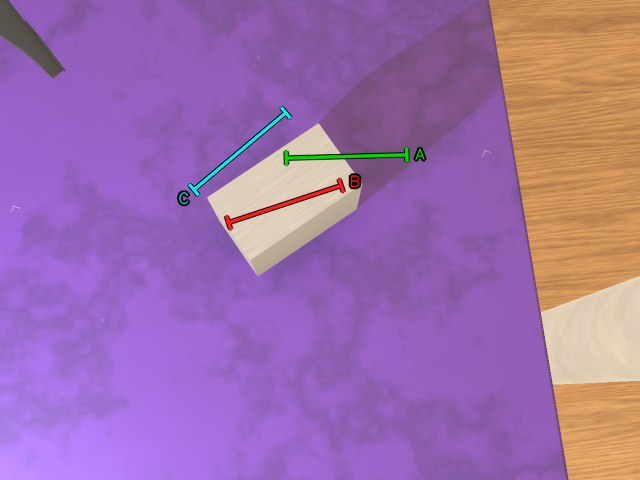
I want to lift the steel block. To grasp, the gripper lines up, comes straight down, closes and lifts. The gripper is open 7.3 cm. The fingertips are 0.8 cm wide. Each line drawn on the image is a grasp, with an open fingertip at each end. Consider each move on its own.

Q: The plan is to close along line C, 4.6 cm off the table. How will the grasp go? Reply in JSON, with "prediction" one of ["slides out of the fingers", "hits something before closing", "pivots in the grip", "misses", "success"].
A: {"prediction": "misses"}

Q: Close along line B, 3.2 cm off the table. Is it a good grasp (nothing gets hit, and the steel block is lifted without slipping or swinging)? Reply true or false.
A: false
